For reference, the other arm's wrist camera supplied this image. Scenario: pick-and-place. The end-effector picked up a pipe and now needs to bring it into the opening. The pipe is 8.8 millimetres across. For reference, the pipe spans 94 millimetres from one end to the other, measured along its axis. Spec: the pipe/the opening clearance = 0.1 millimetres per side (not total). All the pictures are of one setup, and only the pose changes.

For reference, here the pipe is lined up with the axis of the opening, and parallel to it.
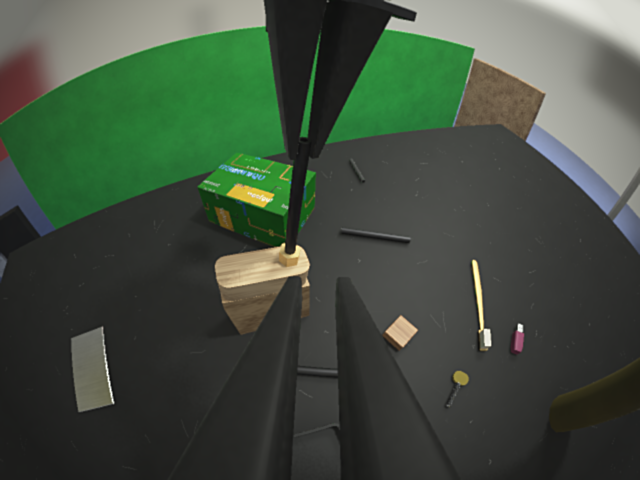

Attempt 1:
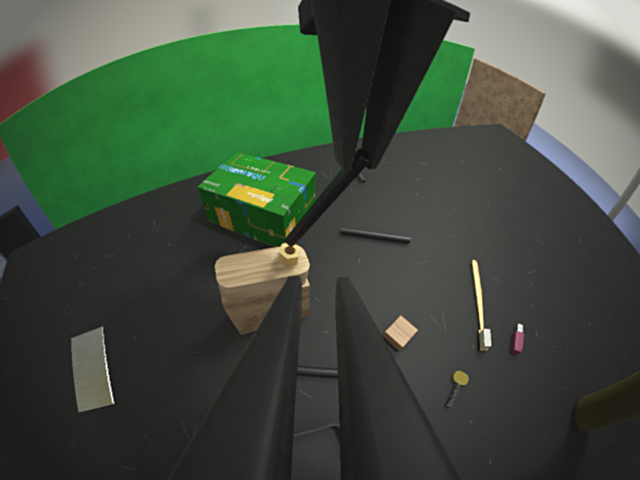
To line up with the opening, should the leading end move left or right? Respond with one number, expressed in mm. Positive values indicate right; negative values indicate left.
0.3
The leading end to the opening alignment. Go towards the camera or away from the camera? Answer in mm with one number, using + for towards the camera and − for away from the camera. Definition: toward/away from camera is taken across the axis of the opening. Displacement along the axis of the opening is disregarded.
-1.6
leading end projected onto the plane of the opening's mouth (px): [289, 251]

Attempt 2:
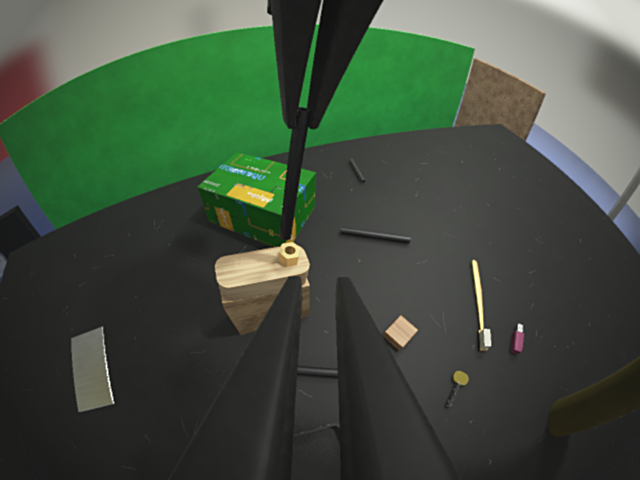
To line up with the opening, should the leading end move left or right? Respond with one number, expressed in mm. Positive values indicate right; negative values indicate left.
4.5
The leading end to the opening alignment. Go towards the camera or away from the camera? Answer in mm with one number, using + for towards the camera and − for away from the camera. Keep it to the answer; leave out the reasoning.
-1.0
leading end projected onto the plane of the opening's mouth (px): [284, 250]

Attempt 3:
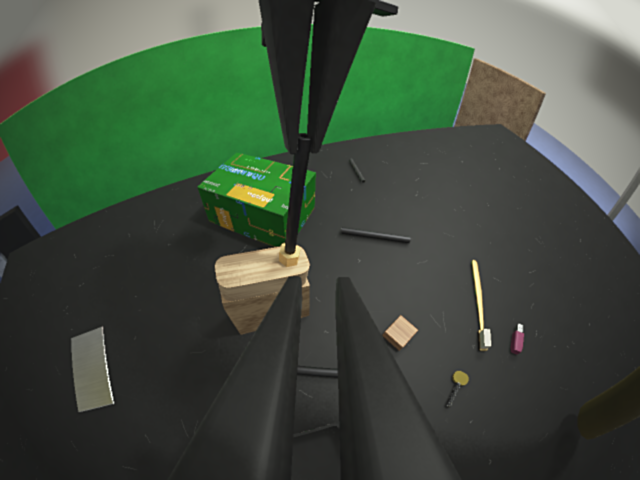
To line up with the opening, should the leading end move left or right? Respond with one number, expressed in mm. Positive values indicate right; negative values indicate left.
0.0
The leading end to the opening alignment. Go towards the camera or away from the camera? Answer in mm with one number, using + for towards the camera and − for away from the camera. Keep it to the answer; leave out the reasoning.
0.0
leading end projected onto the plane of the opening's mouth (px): [290, 250]

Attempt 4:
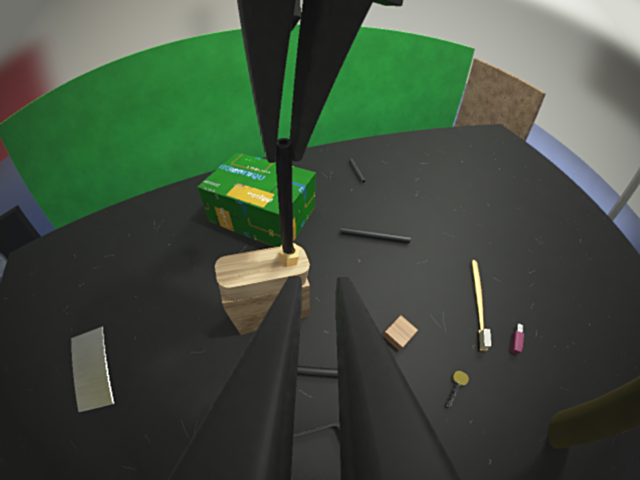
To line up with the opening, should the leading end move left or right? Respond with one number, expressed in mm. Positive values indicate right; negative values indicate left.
1.6
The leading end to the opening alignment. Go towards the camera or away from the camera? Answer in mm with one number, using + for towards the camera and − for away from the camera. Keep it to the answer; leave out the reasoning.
-3.6
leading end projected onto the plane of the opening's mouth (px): [287, 253]

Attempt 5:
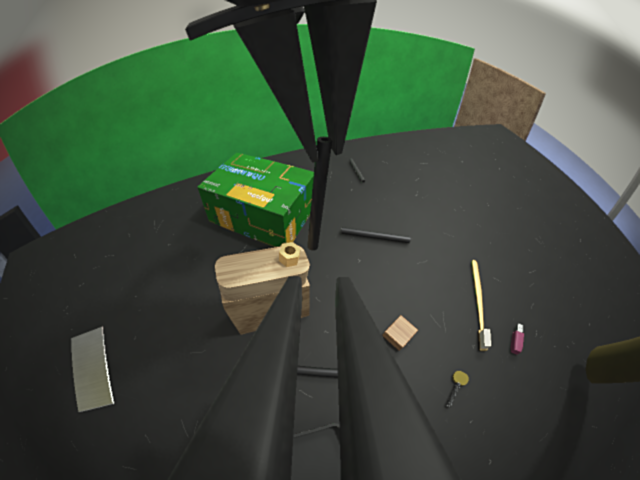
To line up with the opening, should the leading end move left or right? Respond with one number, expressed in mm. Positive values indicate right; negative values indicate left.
-17.4
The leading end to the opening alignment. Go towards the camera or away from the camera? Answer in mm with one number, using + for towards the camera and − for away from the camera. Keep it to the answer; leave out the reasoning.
7.5
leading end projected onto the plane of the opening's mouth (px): [312, 246]

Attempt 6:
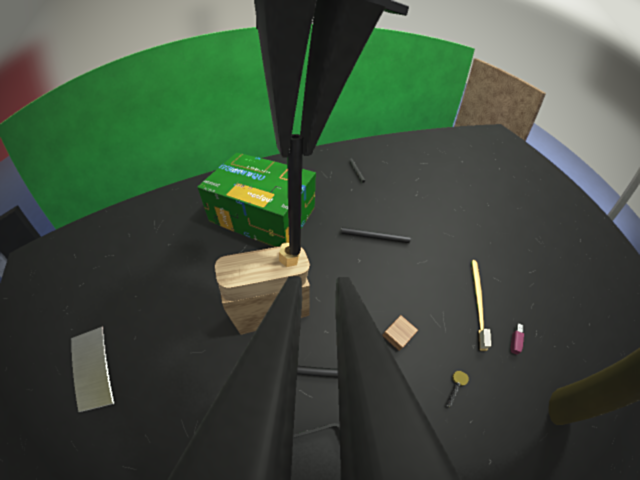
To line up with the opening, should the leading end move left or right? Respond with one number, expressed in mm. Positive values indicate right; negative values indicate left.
-4.0
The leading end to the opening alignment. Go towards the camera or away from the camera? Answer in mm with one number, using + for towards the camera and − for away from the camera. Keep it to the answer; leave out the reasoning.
-2.3
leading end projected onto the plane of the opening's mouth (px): [294, 253]

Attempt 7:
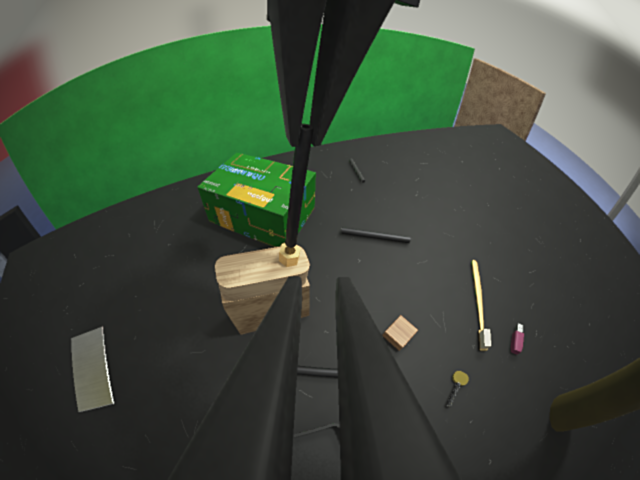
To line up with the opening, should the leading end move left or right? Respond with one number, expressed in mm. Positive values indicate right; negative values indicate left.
0.0
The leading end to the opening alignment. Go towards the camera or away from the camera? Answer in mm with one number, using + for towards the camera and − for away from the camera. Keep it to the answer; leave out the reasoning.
-0.1
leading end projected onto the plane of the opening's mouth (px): [290, 250]
